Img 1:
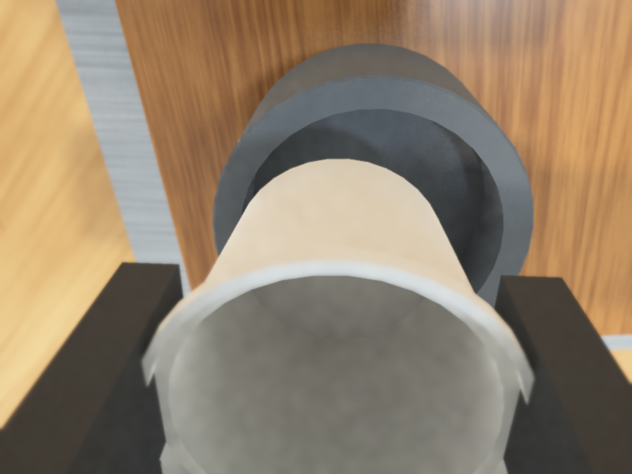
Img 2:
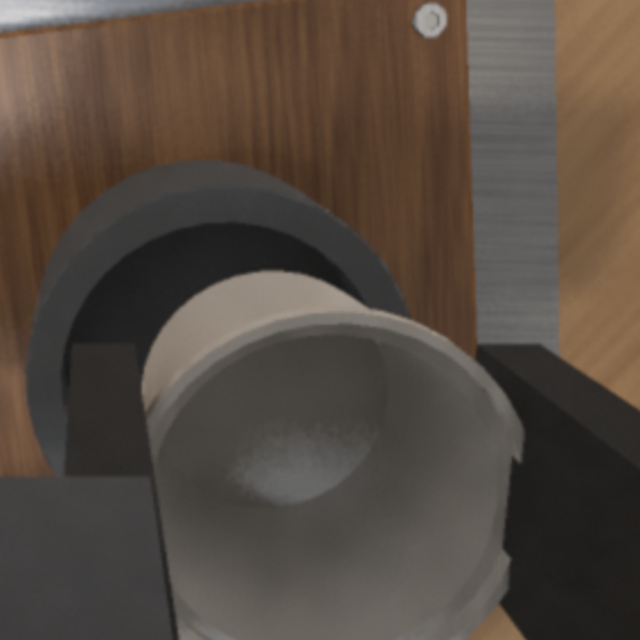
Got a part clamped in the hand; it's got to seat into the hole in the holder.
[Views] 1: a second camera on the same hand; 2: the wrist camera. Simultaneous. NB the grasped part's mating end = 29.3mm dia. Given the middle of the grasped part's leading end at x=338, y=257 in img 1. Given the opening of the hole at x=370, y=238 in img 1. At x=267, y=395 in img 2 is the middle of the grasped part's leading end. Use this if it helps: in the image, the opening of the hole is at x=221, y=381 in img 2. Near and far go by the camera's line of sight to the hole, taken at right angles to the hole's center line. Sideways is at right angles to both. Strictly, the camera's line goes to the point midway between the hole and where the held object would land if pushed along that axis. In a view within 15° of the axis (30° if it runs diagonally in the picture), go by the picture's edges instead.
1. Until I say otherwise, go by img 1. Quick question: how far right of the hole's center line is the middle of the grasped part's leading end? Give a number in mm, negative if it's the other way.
-5
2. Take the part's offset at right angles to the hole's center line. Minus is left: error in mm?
-5 mm
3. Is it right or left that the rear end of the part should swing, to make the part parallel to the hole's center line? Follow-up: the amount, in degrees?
0.0°
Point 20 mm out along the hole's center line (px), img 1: x=376, y=318
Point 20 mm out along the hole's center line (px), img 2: x=245, y=441
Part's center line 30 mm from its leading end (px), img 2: x=324, y=505
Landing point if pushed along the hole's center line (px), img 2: x=259, y=379
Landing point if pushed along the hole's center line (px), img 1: x=339, y=238
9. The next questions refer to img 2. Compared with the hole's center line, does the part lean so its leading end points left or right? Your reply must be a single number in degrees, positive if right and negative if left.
0.0
